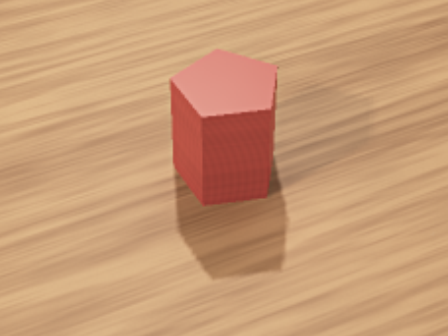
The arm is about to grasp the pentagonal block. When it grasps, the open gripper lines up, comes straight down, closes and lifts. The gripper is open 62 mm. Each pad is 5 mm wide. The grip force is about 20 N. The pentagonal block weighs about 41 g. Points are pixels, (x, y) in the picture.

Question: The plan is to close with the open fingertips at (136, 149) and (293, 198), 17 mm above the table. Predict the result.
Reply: It slips out as the fingers close.
